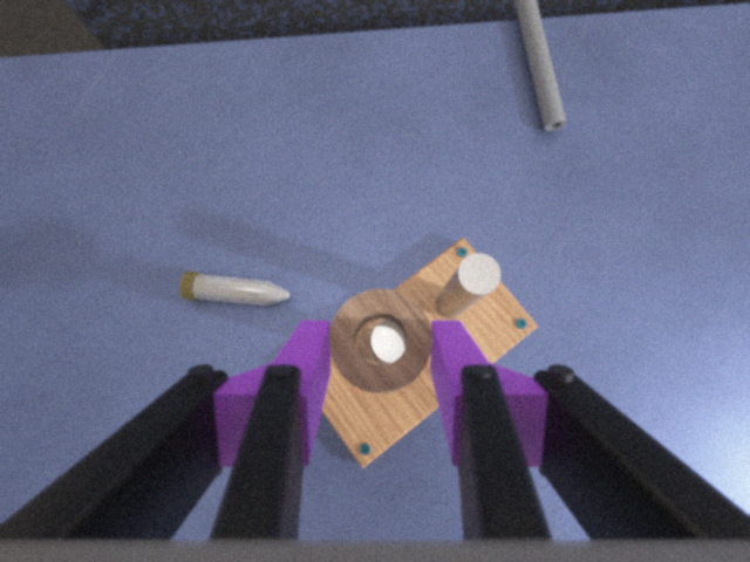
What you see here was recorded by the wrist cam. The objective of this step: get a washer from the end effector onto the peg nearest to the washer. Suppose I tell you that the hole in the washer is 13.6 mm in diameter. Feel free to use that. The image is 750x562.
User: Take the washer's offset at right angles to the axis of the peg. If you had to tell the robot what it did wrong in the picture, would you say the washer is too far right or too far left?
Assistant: I'd say it's too far left.
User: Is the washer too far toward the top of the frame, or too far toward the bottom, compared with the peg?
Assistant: Too far toward the bottom
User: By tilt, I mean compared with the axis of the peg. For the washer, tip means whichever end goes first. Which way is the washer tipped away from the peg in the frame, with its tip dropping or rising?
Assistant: dropping
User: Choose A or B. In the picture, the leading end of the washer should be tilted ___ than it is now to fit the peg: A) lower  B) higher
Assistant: B
